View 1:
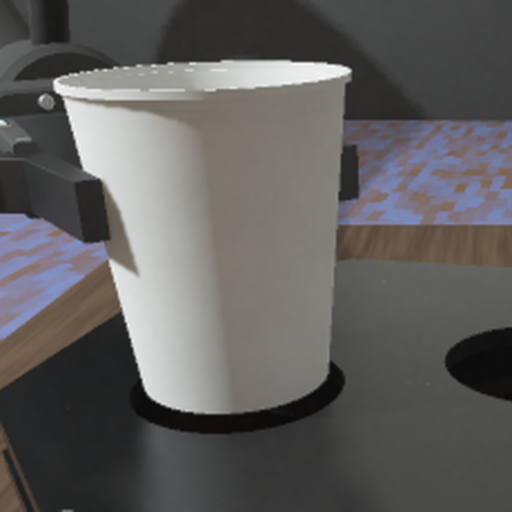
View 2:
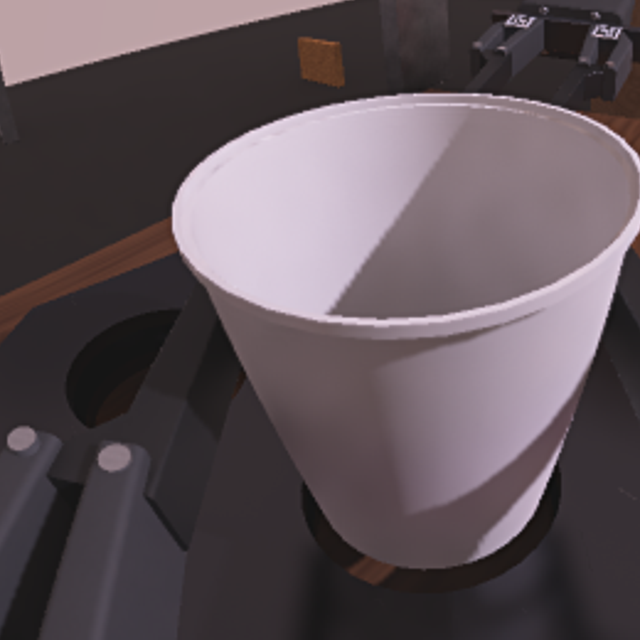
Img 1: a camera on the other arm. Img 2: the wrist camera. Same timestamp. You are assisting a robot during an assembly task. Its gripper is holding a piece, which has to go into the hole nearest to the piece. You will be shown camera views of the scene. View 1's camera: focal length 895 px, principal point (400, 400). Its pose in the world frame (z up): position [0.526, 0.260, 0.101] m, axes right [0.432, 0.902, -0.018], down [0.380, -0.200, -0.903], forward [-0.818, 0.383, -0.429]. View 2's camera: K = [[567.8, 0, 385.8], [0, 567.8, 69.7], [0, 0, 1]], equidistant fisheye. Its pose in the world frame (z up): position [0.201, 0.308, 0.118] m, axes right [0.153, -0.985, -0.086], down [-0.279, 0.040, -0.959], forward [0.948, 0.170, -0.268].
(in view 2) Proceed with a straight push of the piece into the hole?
Yes. It's lined up and straight, so slide it straight in.
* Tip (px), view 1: (237, 373)
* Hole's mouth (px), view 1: (238, 384)
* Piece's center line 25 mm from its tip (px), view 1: (229, 294)
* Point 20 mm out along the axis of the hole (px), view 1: (232, 322)
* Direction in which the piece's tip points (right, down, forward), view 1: [0.02, 0.90, 0.43]
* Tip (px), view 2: (430, 473)
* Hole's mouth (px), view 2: (430, 481)
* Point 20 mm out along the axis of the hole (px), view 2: (427, 435)
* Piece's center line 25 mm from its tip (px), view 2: (425, 412)
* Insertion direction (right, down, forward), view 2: [0.09, 0.96, 0.27]
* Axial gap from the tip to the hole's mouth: 3.7 mm
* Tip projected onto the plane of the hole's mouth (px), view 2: (430, 481)
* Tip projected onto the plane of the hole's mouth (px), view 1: (238, 384)
